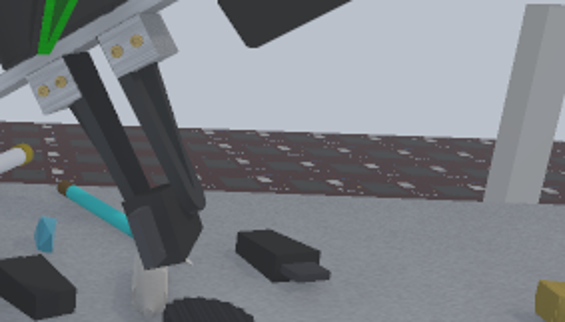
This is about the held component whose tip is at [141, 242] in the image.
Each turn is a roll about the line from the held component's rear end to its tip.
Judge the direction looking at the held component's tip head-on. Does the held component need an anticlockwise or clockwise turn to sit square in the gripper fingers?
Anticlockwise

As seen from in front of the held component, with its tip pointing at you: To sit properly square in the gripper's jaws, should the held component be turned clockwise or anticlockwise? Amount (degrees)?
Anticlockwise, 7°

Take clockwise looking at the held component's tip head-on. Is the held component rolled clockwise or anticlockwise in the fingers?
Clockwise

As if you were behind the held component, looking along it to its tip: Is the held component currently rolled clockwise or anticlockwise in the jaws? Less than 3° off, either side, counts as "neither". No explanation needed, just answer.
Anticlockwise
